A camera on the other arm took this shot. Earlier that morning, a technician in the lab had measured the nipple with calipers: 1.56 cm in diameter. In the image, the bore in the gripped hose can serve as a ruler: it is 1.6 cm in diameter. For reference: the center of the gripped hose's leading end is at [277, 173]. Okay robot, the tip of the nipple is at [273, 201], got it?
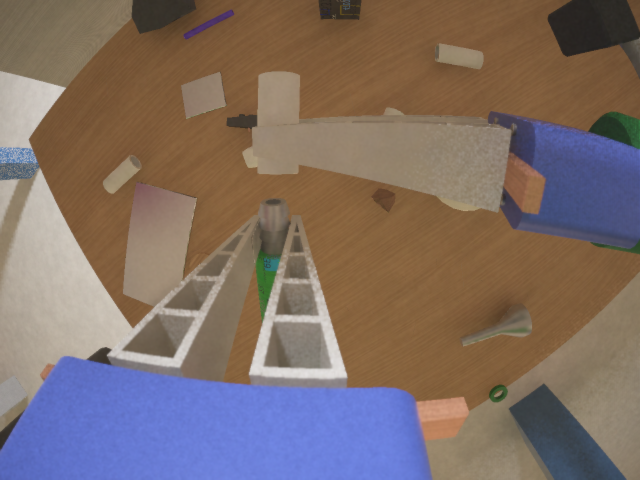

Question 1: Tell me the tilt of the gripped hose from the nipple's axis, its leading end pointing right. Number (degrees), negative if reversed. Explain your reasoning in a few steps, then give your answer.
Leading end at [277, 173]
50 mm back along its center line: [279, 76]
If it were straight, that would be at [275, 73]
The difference has a component of 4.2 px right
At about 2.04 px/mm, that's 4.2 / 2.04 = 2.1 mm
Its back end leans asin(2.1 / 50) = 2° that way, so its leading end points left
So: -2
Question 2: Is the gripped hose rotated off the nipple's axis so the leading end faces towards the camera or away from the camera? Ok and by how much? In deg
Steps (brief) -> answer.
If it were straight, the gripped hose would be seen about 76° from end-on
It's seen about 87° from end-on
Its back end leans 87 - 76 = 11° away from the camera, so its leading end points towards the camera
So: towards, 11°
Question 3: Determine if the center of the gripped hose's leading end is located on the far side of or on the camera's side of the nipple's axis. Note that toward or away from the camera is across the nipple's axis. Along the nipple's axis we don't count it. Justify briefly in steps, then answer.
Leading end at [277, 173], nipple at [273, 201]
Gap along the axis ≈ 9.7 mm
Pushed straight on, it lands at [278, 191]
Its miss has a component of 10.3 px away from the camera
Scale that way ≈ 0.63 px/mm
Offset = 10.3 / 0.63 = 16.3 mm
So: far side
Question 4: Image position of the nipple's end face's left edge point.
[260, 202]
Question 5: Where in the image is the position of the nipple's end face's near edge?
[273, 206]
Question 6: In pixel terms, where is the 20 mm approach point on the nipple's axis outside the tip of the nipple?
[271, 160]
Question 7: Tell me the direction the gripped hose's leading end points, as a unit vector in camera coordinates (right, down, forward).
[-0.02, 0.97, 0.25]
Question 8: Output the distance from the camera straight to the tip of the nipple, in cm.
15.6 cm
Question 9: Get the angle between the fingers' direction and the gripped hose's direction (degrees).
92°
